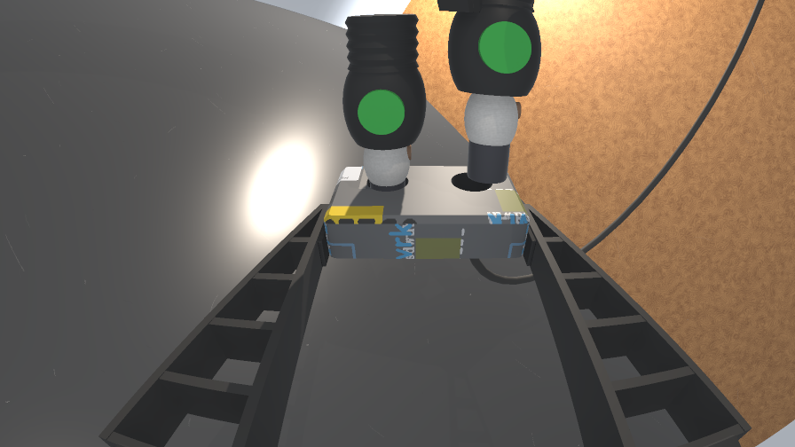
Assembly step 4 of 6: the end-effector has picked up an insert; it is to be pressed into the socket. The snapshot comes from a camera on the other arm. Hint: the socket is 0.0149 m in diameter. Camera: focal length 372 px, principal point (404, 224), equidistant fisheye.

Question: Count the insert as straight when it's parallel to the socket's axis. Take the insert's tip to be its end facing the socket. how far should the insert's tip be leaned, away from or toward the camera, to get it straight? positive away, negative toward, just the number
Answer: +7°
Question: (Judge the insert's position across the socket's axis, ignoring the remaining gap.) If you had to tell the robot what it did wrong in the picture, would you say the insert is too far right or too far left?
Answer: I'd say it's too far right.
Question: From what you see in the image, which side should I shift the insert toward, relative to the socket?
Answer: The left
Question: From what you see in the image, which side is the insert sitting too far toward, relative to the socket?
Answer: The right
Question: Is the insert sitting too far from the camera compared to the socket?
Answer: No
